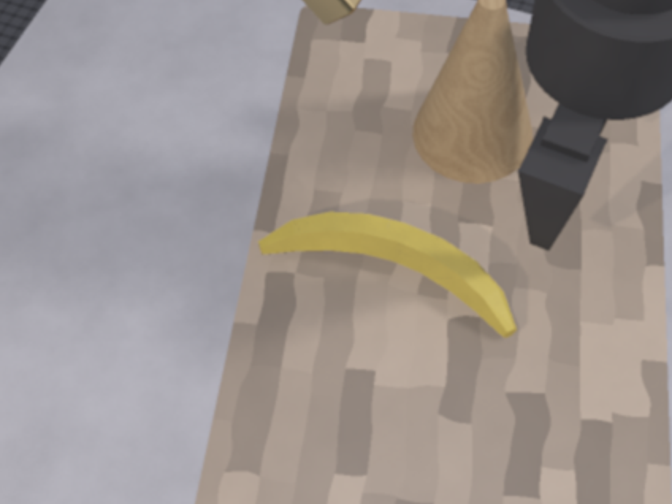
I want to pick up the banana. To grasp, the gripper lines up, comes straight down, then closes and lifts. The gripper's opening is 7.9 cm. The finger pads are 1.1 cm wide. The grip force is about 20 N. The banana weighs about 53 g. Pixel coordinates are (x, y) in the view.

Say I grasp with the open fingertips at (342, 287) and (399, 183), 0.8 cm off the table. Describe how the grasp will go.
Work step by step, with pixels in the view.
Way in: clear.
The fingers overlap it by 1.5 cm from their tips.
Width at the pads: 2.8 cm
Once gripped, the pads press on it about 10° from head-on.
Weight: about 53 g
Center of mass: (396, 252), 2.0 cm horizontally from the middle of where it's gripped
The pads can hold that.
Answer: It's held firmly, and lifts cleanly.
